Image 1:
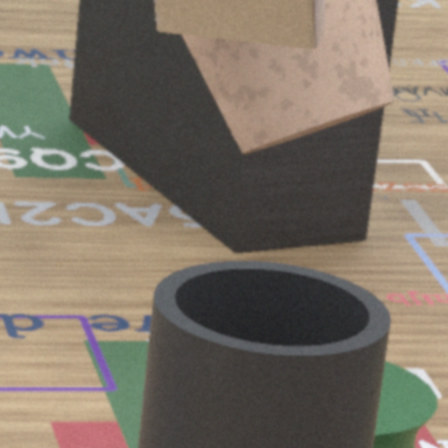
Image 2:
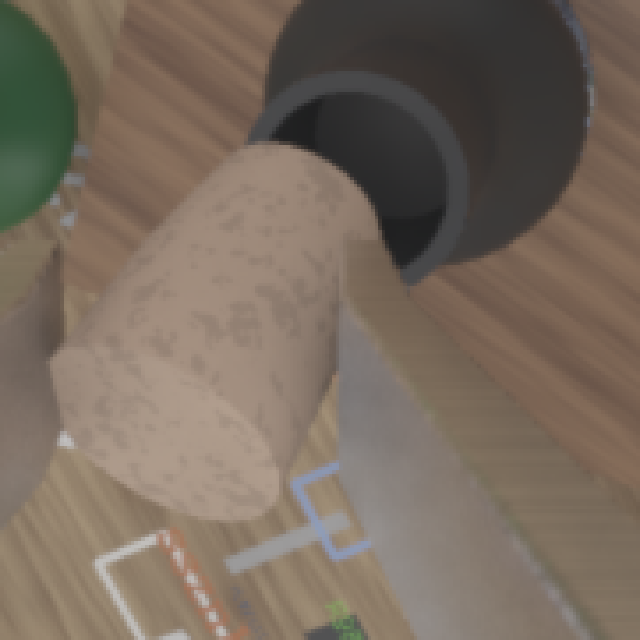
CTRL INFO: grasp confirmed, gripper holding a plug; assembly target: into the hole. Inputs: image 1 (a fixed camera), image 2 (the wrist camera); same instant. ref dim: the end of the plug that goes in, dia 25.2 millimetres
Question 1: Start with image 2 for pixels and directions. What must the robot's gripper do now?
Tilt the plug's rear end 13° right and 29° toward the top of the picture, pivoting on its leading end. Shift the plug 1.3 mm right and 2.9 mm toward the bottom of the picture. Then guide it straight in.

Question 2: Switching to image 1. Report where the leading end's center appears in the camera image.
(318, 127)

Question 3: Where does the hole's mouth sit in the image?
(272, 306)

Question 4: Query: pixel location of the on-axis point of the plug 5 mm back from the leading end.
(305, 90)

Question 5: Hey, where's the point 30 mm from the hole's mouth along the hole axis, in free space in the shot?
(298, 88)

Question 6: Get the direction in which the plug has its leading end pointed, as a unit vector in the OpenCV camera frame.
[0.32, 0.95, 0.00]

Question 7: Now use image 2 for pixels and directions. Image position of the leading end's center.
(297, 211)

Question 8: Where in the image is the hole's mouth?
(351, 187)

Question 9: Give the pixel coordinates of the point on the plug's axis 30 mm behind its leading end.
(176, 408)

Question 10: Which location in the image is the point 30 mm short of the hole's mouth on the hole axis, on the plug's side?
(298, 247)

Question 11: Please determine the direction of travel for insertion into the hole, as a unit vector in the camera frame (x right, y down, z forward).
[0.22, -0.23, 0.95]

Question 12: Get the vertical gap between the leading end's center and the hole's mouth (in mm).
24.9 mm

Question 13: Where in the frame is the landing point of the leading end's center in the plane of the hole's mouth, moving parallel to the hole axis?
(342, 165)

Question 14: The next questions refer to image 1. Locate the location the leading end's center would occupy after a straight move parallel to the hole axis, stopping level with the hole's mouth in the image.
(295, 307)

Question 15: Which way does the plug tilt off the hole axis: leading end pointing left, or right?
Right

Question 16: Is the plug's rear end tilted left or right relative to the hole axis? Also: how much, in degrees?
Left, 26°
